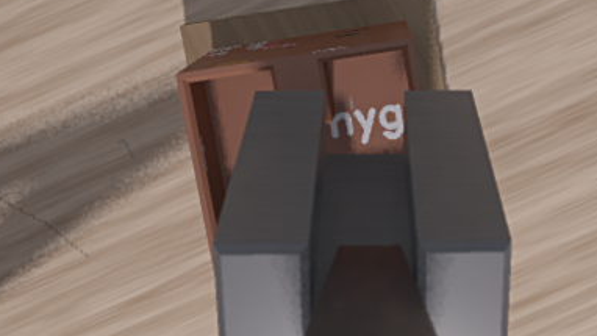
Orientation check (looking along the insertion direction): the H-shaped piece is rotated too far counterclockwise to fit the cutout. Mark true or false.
False
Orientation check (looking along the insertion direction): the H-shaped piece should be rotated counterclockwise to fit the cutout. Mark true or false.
True
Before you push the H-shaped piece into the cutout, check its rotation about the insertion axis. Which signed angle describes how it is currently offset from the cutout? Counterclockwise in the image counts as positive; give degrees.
-9°
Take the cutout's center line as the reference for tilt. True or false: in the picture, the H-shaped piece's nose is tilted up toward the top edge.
True
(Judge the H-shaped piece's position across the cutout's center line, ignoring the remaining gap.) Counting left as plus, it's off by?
-11.0 mm
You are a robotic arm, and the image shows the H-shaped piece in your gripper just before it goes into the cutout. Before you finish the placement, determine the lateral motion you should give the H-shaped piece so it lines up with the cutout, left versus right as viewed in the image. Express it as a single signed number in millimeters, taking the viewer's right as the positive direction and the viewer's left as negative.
-11.0 mm
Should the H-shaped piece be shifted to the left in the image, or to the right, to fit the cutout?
It should be shifted to the left.
